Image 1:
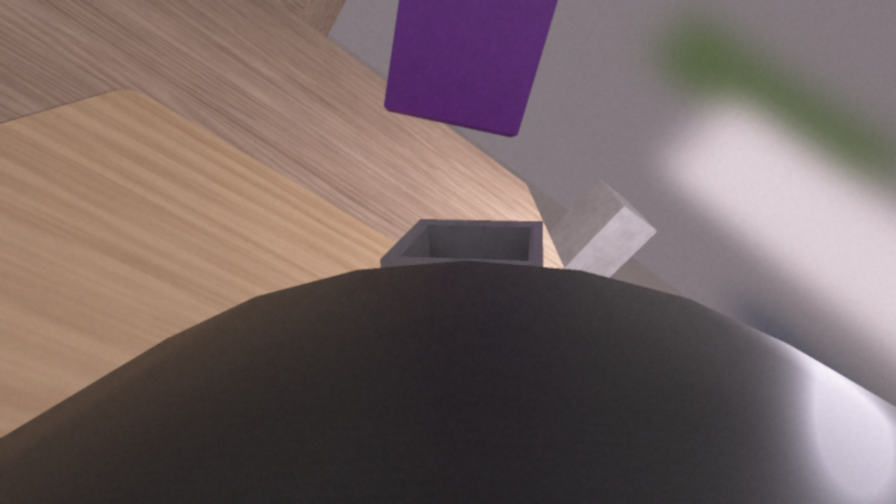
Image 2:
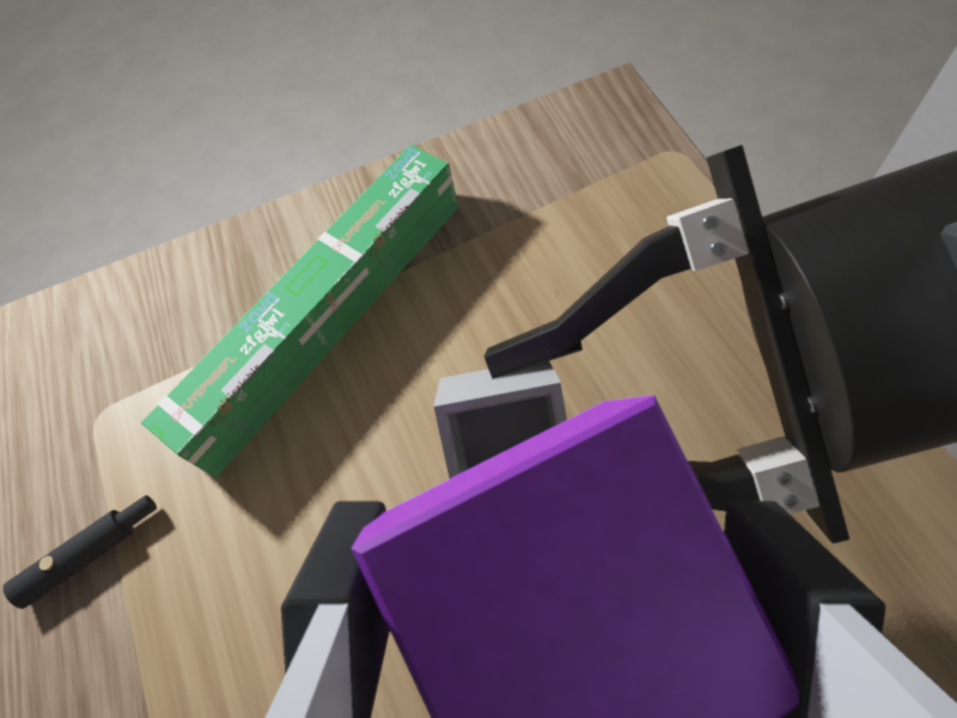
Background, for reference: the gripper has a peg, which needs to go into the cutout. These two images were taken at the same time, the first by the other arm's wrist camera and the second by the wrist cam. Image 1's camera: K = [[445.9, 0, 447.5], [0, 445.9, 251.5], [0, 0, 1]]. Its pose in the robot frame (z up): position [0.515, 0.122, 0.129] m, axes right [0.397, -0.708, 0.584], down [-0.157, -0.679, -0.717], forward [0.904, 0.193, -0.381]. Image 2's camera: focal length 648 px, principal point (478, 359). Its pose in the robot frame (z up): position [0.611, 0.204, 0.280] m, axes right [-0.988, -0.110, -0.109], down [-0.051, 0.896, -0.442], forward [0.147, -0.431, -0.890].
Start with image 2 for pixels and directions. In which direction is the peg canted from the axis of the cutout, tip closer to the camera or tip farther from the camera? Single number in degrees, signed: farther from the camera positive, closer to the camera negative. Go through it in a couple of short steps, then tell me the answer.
Tip at (504, 524)
50 mm back along its center line: (537, 566)
If it were straight, that would be at (515, 646)
The difference has a component of 70.6 px closer to the camera
At about 4.91 px/mm, that's 70.6 / 4.91 = 14.4 mm
Its rear end leans asin(14.4 / 50) = 17° that way, so its tip points farther from the camera
Answer: +17

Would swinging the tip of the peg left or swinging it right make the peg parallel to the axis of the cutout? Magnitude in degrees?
right, 6°

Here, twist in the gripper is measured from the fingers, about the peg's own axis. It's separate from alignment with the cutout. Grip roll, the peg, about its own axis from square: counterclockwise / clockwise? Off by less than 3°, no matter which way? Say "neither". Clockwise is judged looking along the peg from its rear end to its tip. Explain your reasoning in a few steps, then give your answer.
Across its tip, its midline runs from (453, 550) to (554, 498)
Square in the fingers, that would run from (448, 524) to (560, 523)
So it's rolled about 26° counterclockwise
Answer: counterclockwise

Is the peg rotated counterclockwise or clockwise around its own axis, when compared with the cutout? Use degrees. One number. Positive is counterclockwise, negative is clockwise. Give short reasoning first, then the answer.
Across its tip, its midline runs from (453, 550) to (554, 498)
Matched to the cutout, that would run from (449, 536) to (559, 511)
So it's rolled about 14° counterclockwise
Answer: +14

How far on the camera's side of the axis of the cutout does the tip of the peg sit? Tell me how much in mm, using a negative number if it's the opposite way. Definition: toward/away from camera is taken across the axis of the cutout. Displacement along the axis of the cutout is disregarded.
-6.3

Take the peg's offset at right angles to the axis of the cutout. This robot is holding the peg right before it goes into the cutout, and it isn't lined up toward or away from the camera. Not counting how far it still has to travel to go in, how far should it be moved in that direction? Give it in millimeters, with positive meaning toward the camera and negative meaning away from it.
+6.3 mm

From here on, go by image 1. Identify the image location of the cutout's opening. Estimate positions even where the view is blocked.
(470, 238)

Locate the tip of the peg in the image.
(448, 110)

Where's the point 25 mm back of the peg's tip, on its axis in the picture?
(471, 4)

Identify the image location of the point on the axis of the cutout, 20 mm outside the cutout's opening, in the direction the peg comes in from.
(469, 165)

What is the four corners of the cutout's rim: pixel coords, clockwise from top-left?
(428, 221), (530, 224), (528, 259), (398, 255)

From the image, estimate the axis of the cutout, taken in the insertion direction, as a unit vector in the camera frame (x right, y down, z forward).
[0.03, 0.95, 0.32]

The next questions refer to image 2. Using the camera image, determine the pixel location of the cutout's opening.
(508, 454)

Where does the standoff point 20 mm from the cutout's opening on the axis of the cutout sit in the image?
(511, 479)

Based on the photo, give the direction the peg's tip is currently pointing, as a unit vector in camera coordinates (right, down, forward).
[-0.08, 0.10, 0.99]

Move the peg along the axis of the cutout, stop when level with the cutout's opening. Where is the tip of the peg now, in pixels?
(500, 474)

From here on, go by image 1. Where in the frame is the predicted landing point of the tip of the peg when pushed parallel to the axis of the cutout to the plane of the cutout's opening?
(452, 233)

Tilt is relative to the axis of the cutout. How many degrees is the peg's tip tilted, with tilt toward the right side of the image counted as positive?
-14°

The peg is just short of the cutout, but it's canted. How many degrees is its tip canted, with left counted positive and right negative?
+14°
